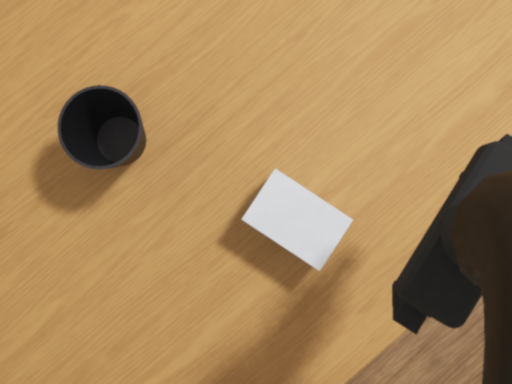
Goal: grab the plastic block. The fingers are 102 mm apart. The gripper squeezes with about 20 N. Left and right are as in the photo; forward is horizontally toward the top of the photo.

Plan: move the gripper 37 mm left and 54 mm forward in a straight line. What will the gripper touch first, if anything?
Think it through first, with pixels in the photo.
Path of the gripper's tip: (432, 231) to (387, 168)
Height above the table: 174 mm to 174 mm
Nothing is in the way.
Answer: Nothing
